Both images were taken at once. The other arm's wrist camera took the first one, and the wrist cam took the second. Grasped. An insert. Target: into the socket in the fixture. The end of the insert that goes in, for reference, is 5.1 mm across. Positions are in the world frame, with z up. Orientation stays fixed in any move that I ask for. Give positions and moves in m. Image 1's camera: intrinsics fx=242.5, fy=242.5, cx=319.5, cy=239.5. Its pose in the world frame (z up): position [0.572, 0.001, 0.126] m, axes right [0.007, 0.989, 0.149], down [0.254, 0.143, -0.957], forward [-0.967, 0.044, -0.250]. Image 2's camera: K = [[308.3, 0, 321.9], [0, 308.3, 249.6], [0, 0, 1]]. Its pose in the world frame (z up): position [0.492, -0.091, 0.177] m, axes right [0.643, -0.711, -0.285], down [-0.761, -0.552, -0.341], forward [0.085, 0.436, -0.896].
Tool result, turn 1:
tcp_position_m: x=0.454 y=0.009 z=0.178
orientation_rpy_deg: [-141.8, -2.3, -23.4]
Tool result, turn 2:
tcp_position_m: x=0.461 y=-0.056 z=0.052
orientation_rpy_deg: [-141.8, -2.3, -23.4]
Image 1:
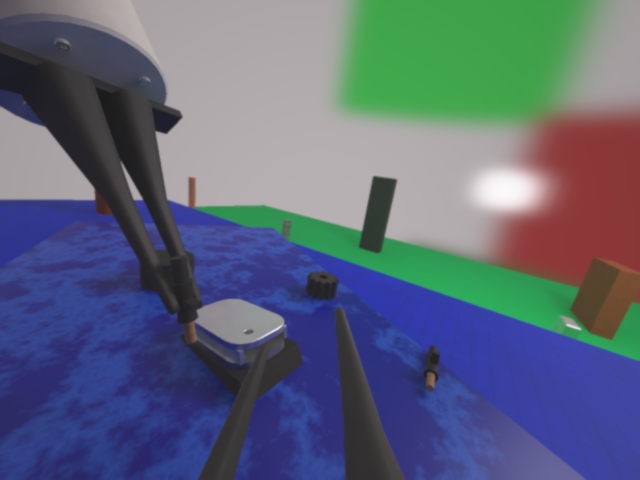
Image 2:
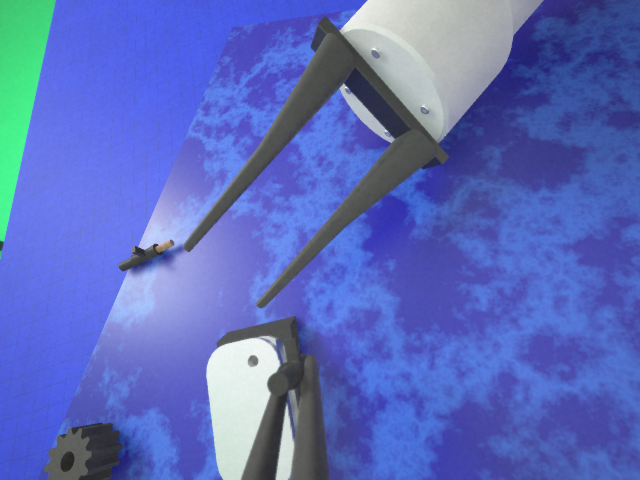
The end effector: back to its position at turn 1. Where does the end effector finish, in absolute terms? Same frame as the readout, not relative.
x=0.454 y=0.009 z=0.178

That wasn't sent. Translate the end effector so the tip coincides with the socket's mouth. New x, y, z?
x=0.439 y=-0.032 z=0.046

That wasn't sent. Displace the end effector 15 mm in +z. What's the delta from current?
x=0.000 y=0.000 z=0.015
